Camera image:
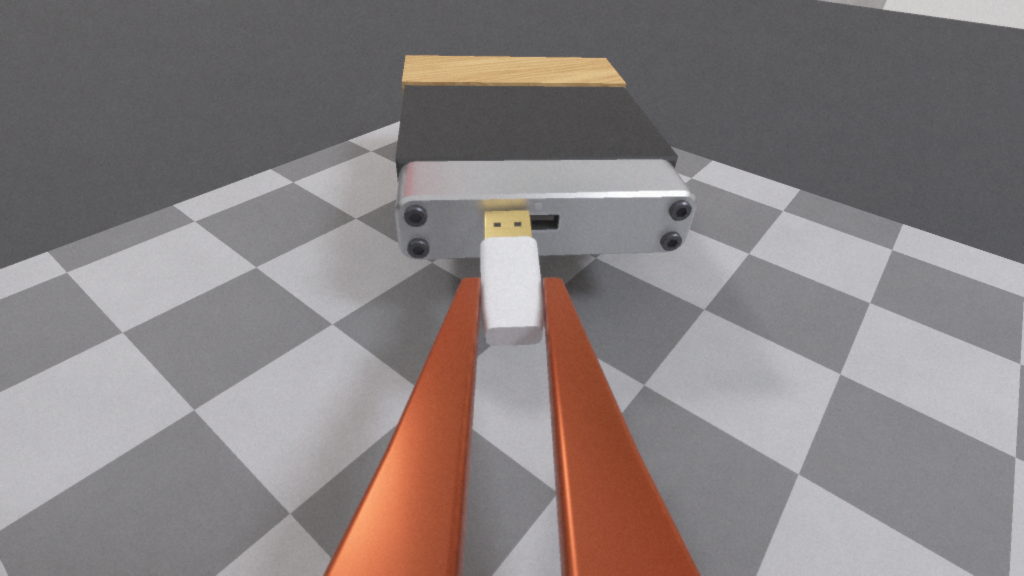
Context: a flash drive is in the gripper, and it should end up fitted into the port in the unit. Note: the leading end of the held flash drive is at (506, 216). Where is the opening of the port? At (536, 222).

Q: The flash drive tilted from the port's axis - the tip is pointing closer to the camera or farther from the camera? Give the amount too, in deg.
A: Closer, 7°
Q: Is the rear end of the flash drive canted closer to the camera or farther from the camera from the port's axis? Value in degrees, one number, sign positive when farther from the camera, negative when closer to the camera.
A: 7
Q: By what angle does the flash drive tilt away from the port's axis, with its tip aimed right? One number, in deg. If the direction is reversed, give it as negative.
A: 5
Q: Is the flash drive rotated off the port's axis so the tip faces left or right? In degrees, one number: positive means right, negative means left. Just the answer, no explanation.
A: 5
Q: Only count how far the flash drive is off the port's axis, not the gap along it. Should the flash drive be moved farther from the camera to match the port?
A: Yes
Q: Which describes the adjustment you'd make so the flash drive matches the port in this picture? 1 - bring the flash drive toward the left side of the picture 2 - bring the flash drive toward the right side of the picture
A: 2
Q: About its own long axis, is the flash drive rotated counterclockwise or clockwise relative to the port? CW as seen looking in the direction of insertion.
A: Counterclockwise
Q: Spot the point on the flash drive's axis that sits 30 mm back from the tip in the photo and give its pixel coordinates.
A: (511, 301)
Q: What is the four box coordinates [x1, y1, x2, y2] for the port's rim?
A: [514, 214, 559, 230]
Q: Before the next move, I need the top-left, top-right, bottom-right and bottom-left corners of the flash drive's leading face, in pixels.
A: (484, 210), (529, 209), (528, 222), (484, 223)
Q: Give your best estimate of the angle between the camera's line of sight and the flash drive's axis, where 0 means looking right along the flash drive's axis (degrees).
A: 40°
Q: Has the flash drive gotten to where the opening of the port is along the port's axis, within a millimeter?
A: Yes
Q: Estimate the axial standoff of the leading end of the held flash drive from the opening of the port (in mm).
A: 0.8 mm
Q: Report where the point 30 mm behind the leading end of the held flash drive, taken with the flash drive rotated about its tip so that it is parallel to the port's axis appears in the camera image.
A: (520, 288)
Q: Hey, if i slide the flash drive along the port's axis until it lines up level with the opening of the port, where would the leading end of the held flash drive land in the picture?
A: (506, 215)
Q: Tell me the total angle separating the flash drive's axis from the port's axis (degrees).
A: 9°
